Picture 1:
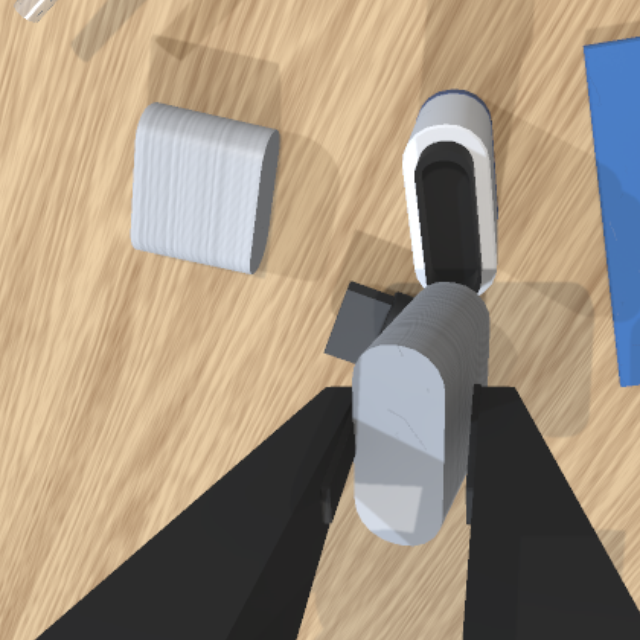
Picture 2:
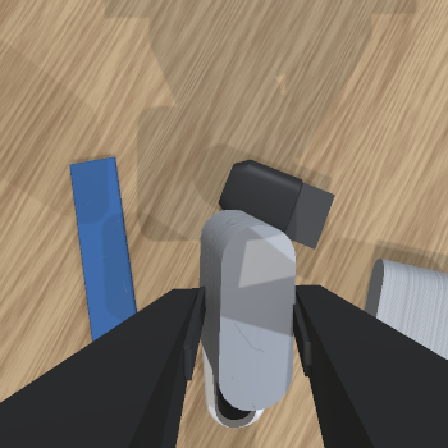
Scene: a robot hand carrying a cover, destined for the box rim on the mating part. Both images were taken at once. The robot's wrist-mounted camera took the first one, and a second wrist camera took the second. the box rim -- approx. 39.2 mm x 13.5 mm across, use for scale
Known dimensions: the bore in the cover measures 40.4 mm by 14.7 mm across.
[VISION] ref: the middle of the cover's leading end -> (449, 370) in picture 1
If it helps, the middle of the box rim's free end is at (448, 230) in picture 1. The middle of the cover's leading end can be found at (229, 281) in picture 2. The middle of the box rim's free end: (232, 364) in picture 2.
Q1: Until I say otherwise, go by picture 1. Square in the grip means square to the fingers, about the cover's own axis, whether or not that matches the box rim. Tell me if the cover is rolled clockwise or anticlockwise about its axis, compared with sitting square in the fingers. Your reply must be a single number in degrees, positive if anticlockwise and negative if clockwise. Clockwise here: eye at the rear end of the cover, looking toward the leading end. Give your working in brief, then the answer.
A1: Across its leading end, its midline runs from (412, 364) to (488, 376)
Square in the fingers, that would run from (412, 366) to (488, 374)
So it's rolled about 3° clockwise
Final answer: -3
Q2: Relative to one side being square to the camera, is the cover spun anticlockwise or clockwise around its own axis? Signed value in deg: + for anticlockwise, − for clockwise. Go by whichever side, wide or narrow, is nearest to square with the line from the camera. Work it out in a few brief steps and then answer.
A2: Across its leading end, its midline runs from (412, 364) to (488, 376)
Square to the camera, that would run from (416, 348) to (483, 392)
So it's rolled about 28° anticlockwise
Final answer: 28
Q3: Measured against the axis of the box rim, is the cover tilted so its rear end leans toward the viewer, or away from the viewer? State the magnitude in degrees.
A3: toward, 4°
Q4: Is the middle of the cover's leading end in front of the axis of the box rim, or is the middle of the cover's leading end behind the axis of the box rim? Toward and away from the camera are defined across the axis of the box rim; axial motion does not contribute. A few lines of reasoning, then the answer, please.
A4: Picture 1: leading end at (449, 370), box rim at (448, 230)
Picture 2: leading end at (229, 281), box rim at (232, 364)
Let g be the gap along the axis, d the offset away from picture 1's camera, and s the offset to the right in picture 1
s ≈ 4.5 mm
In picture 1 it looks 32.2 mm out along the axis: 0.39 g + 0.92 d - 0.03 s = 32.2
In picture 2 it looks -23.2 mm out along the axis: 0.3 g - 0.95 d - 0.05 s = -23.2
Solving: g = 14.8 mm, d = 28.9 mm
Final answer: behind
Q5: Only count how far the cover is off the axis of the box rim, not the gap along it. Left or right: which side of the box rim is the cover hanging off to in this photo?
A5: right
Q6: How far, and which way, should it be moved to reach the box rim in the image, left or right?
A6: 4.5 mm left
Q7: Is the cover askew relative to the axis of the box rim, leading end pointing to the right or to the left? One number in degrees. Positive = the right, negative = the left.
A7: 14
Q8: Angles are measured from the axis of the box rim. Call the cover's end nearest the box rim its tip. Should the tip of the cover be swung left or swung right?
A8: It should be swung left.
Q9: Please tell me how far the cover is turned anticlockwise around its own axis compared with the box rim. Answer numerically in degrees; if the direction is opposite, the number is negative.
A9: -5
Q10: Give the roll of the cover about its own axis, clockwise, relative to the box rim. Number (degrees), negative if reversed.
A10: 5
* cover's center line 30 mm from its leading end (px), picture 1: (405, 437)
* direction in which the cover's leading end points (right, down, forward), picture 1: [0.26, -0.29, 0.92]
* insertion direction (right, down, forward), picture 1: [0.03, -0.40, 0.92]
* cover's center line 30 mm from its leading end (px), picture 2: (253, 312)
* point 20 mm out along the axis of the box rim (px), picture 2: (231, 387)
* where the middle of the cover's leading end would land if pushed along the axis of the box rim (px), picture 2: (230, 274)
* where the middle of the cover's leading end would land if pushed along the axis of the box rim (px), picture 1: (453, 337)
